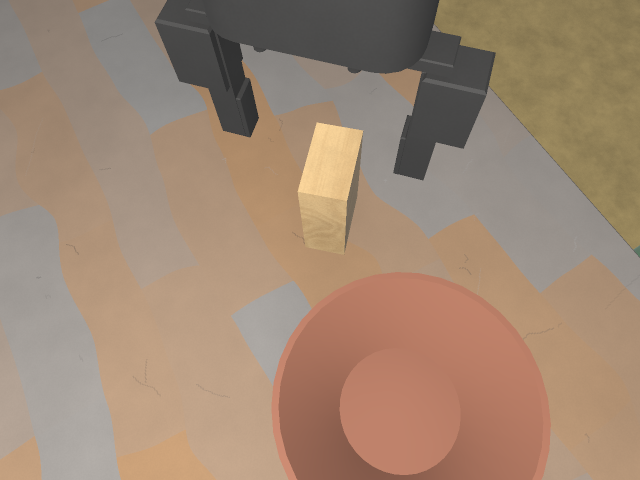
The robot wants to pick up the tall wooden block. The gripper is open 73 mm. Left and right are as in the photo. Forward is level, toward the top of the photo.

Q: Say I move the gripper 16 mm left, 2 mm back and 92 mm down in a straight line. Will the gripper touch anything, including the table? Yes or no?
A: Yes
